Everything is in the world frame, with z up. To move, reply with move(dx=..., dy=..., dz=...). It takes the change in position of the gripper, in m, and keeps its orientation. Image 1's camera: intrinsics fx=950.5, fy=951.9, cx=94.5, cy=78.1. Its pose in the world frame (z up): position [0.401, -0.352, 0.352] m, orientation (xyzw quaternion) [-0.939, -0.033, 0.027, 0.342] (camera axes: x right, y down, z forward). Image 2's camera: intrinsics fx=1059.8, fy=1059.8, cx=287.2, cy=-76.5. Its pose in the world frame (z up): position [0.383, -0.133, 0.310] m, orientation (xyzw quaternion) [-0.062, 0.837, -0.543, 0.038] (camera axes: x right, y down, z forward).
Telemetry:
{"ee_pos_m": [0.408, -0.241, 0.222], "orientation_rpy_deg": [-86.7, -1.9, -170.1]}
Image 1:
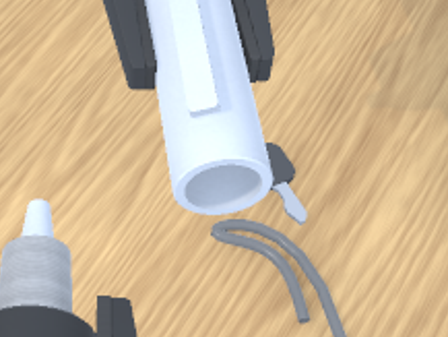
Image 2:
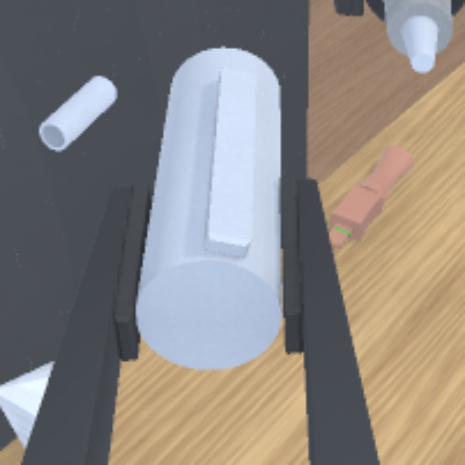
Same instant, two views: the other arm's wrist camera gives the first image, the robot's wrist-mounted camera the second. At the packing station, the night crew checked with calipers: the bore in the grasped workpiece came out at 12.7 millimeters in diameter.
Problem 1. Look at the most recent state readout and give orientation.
[-86.7, -1.9, -170.1]
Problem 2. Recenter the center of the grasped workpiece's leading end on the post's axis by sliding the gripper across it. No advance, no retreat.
move(dx=-0.029, dy=-0.002, dz=0.003)
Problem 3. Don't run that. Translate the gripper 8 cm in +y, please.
move(dx=0.000, dy=0.080, dz=0.000)
